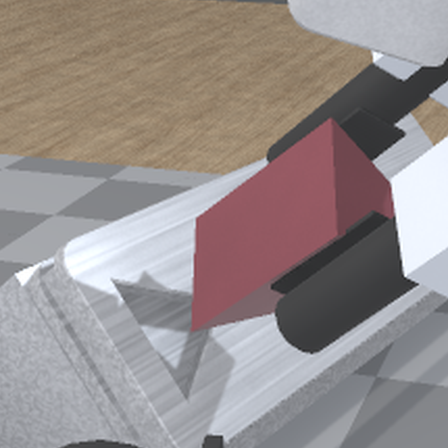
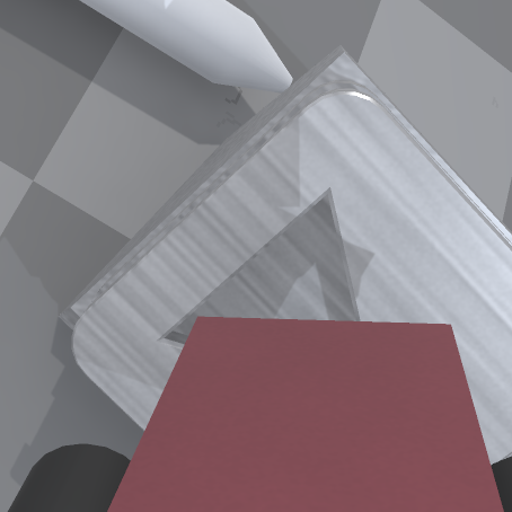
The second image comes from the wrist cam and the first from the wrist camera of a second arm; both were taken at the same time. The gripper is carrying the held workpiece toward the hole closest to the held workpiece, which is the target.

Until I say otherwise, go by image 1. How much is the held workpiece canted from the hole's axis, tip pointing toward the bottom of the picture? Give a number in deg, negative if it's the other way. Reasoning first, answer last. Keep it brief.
Tip at (224, 286)
50 mm back along its center line: (362, 192)
If it were straight, that would be at (360, 182)
The difference has a component of 9.1 px toward the bottom of the picture
At about 4.47 px/mm, that's 9.1 / 4.47 = 2.0 mm
Its rear end leans asin(2.0 / 50) = 2° that way, so its tip points toward the top of the picture
Answer: -2

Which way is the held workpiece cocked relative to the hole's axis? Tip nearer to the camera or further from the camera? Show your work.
If it were straight, the held workpiece would be seen about 50° from end-on
It's seen about 48° from end-on
Its rear end leans 50 - 48 = 2° nearer to the camera, so its tip points further from the camera
Answer: further

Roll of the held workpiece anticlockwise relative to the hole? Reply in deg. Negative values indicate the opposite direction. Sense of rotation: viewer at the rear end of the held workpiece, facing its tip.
-42

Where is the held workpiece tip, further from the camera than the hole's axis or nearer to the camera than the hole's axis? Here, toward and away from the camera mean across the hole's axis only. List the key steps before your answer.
Image 1: tip at (224, 286), hole at (175, 325)
Image 2: tip at (321, 386), hole at (287, 315)
Let g be the gap along the axis, d the offset away from image 1's camera, and s the offset downward in image 1
s ≈ -0.4 mm
In image 1 it looks 15.1 mm out along the axis: 0.73 g + 0.68 d = 15.1
In image 2 it looks 5.1 mm across the axis (right is positive): 0.79 d - 0.61 s = 5.1
Solving: g = 15.0 mm, d = 6.1 mm
Answer: further
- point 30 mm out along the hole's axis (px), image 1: (250, 268)
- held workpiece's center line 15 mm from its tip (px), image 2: (316, 448)
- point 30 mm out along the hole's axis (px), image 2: (280, 416)
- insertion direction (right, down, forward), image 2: [0.09, -0.26, 0.96]
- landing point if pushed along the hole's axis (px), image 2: (320, 339)
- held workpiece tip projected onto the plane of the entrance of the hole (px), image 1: (187, 314)

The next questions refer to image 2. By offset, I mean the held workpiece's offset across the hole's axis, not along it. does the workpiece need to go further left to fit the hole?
yes

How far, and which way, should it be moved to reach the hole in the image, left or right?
4.9 mm left

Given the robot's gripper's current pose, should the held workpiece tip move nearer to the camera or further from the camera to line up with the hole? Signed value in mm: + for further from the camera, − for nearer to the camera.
-3.7
